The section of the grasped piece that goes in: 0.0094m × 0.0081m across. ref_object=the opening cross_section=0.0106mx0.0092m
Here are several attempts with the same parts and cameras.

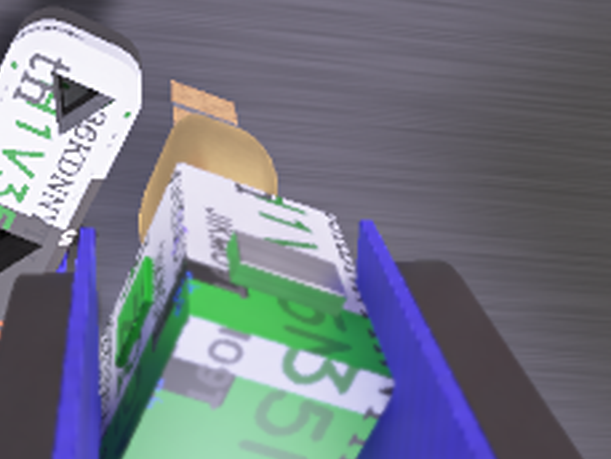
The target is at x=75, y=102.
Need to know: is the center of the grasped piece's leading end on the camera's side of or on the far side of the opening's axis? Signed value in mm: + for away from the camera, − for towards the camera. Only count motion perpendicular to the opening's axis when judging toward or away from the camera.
-1.4

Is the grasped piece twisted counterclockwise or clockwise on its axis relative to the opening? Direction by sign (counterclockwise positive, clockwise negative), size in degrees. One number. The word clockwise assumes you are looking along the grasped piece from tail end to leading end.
5

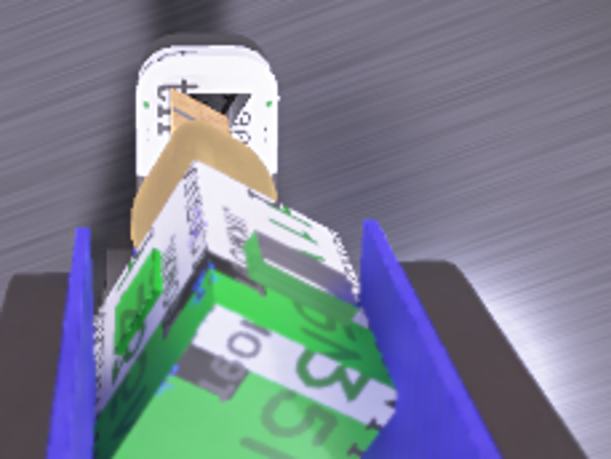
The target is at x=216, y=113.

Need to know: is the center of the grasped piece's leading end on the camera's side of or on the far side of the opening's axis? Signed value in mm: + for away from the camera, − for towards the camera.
-1.1

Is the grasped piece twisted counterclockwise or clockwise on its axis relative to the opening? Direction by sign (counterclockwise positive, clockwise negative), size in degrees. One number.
-30

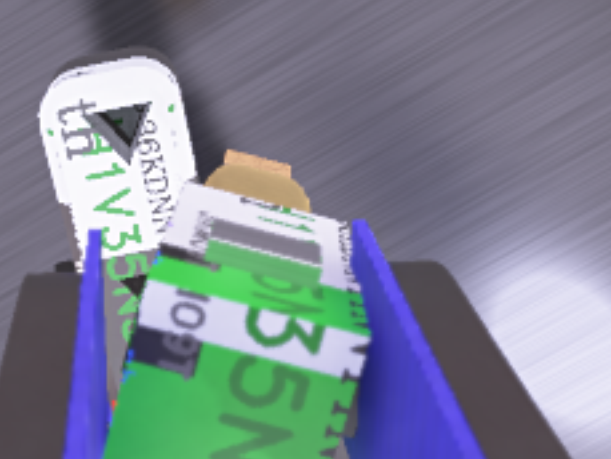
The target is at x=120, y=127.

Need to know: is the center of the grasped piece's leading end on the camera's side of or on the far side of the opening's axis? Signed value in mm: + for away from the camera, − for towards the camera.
8.3

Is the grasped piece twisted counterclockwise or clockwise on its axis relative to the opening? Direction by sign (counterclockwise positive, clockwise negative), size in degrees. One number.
-24

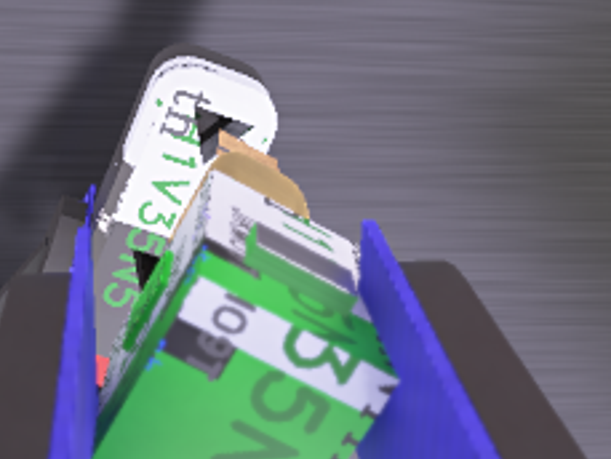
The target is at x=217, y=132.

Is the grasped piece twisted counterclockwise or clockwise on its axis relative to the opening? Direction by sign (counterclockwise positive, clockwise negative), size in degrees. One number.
-6

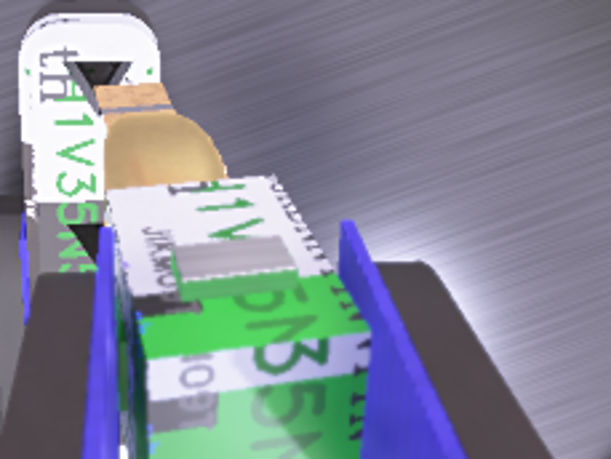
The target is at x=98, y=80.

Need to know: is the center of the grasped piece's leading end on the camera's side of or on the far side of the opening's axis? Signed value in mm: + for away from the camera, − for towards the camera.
0.4

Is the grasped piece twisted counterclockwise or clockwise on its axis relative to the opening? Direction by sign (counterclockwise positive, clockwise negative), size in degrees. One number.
1

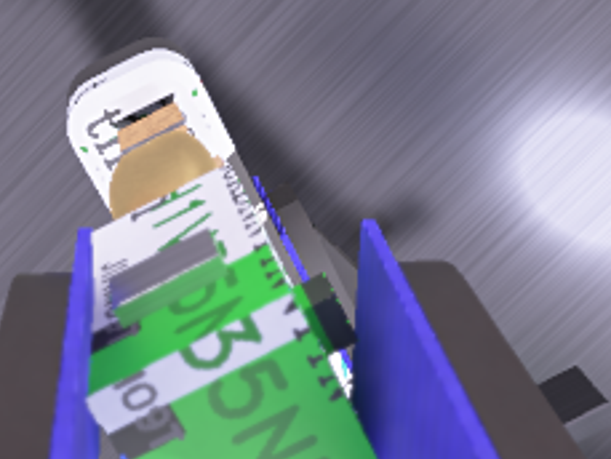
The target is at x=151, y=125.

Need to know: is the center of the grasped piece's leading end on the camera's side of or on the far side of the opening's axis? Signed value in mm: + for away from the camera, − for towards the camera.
0.1

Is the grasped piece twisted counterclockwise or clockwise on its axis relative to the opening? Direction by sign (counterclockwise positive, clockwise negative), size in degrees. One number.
0

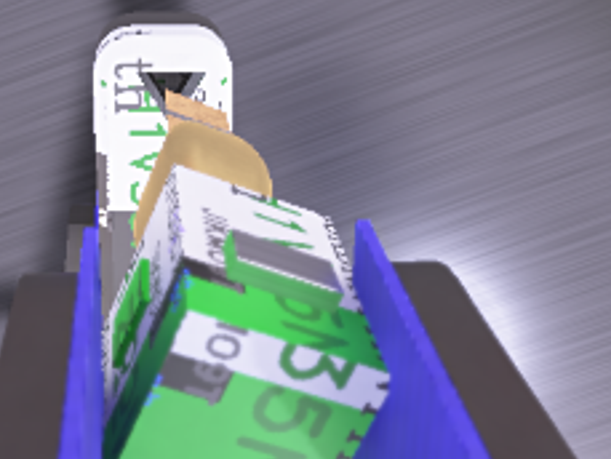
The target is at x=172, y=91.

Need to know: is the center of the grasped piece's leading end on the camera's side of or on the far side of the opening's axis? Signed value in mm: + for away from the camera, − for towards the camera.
1.4

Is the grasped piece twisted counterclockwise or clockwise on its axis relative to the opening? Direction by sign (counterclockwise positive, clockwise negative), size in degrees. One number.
-22

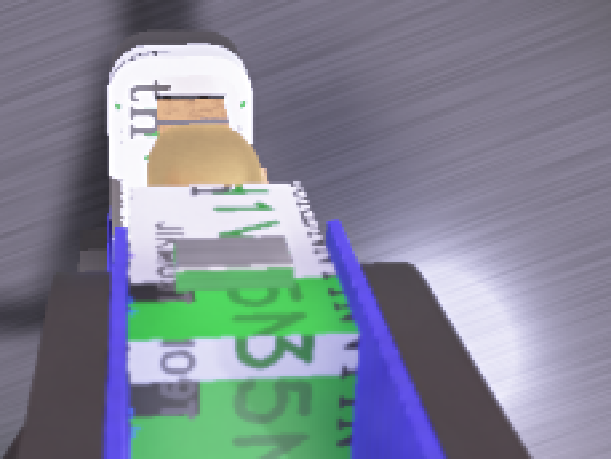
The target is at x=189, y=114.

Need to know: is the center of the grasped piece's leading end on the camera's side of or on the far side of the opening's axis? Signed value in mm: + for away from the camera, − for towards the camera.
0.0

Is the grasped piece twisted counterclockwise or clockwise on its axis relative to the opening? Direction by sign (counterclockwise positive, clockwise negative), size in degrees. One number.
0
